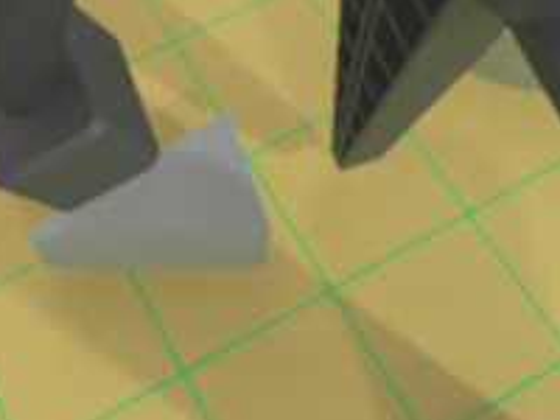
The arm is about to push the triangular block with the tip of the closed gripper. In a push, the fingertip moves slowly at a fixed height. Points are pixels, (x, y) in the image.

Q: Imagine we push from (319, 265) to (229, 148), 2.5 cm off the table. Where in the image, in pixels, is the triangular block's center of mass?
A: (178, 210)

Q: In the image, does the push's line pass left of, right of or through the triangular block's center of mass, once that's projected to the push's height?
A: Right of it

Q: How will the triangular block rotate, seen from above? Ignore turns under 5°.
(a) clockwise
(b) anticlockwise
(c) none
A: b
